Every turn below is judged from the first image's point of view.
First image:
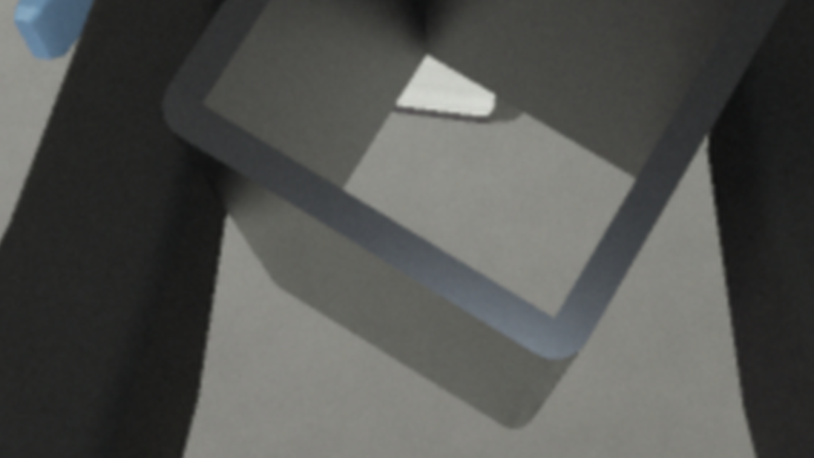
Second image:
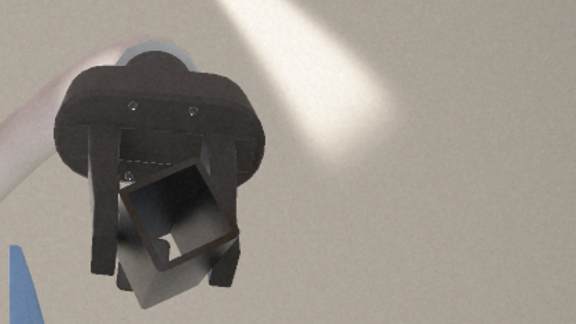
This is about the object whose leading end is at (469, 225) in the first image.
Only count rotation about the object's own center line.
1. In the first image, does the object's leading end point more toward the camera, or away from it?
away
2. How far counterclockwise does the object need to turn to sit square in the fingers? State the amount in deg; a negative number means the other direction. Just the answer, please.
30
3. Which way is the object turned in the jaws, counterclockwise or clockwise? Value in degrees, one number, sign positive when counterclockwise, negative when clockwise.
-30
